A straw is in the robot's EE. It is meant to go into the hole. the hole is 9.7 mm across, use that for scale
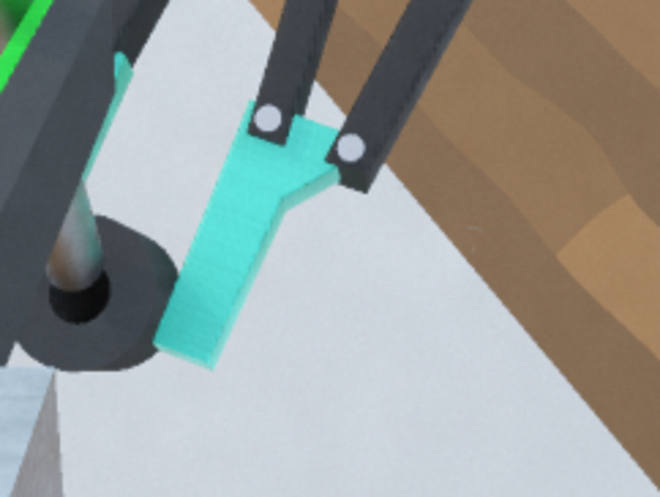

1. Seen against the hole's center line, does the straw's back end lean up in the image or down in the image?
up

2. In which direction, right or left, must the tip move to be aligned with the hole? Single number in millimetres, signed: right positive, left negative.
-0.2

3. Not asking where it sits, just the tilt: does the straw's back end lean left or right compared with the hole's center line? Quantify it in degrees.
right, 3 degrees

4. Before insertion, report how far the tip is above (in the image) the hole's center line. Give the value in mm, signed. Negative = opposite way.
3.9

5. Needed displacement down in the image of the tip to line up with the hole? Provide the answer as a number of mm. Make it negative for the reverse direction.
3.9

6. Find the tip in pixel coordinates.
[74, 262]

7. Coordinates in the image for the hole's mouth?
[79, 291]

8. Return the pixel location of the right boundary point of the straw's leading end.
[104, 263]

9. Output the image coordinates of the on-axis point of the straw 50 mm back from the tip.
[28, 114]

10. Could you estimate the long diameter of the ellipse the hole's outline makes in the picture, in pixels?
67 px

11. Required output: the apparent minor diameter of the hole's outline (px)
61 px

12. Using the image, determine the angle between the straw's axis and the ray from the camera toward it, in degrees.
23 degrees

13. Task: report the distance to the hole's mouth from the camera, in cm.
25.3 cm

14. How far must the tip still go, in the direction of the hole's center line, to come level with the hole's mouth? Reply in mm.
Can't tell exactly when looking along the axis: probably 0 to 19 mm. A side view would help.

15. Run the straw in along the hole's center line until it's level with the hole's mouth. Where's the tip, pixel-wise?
[82, 265]
